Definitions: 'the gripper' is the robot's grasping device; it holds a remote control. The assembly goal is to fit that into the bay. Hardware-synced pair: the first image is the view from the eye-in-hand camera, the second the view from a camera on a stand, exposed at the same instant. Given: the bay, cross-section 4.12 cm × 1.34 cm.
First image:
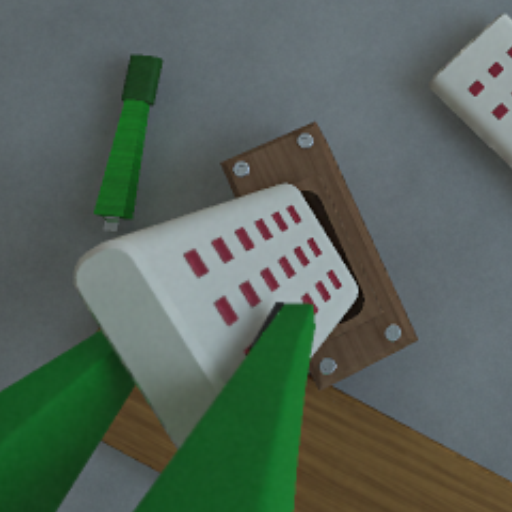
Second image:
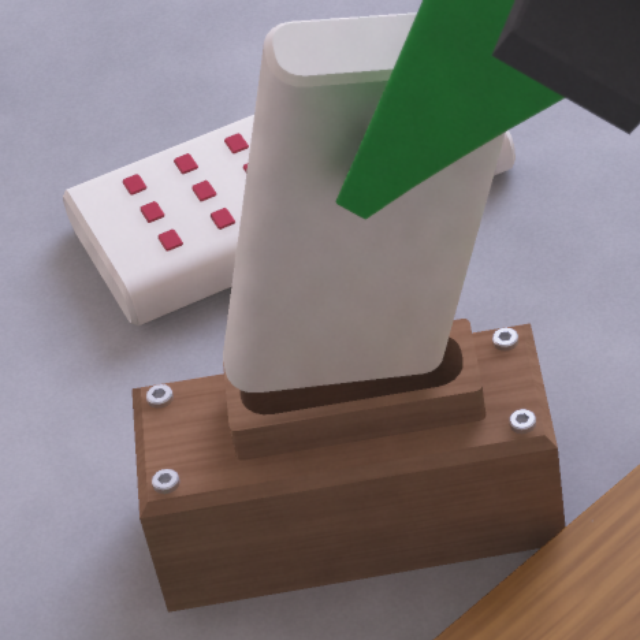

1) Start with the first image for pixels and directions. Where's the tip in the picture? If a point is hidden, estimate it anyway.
(310, 247)
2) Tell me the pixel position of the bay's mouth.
(320, 255)
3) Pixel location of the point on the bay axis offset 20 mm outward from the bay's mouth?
(309, 249)
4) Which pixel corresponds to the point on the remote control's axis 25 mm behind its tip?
(284, 266)
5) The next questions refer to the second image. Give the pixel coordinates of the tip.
(333, 357)
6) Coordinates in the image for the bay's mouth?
(351, 373)
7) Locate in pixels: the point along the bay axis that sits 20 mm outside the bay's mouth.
(337, 298)
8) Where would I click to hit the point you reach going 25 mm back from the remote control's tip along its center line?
(349, 282)
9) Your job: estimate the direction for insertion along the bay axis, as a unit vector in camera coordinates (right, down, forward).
[0.06, 0.68, 0.73]
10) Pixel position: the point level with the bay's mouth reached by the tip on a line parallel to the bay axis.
(338, 380)
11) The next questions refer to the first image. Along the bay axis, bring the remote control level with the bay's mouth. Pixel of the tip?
(313, 249)
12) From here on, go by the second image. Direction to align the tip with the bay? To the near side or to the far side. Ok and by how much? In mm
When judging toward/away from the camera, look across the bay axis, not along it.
Far side, 0.9 mm
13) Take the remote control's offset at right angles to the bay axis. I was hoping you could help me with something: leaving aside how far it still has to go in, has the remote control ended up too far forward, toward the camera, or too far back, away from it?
forward
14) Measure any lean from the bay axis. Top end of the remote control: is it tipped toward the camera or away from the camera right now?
toward
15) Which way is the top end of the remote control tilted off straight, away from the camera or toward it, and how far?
Toward the camera, 13.2 degrees
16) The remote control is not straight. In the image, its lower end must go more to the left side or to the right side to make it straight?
right
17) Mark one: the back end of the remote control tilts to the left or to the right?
right
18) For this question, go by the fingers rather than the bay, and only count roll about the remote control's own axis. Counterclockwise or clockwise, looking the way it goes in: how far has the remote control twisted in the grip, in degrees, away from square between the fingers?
counterclockwise, 30.9 degrees
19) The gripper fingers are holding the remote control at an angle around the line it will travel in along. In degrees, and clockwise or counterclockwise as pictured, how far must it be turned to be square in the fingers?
30.9 degrees, clockwise
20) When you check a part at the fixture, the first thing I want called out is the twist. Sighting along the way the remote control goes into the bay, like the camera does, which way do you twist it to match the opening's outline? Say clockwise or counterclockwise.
clockwise
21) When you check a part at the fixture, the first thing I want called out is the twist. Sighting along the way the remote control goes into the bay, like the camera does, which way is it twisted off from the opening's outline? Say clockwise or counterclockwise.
counterclockwise
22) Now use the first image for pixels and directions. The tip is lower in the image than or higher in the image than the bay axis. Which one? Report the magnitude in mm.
Higher, 1.8 mm
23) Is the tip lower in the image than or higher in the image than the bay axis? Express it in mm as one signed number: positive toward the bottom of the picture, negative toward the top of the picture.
-1.8
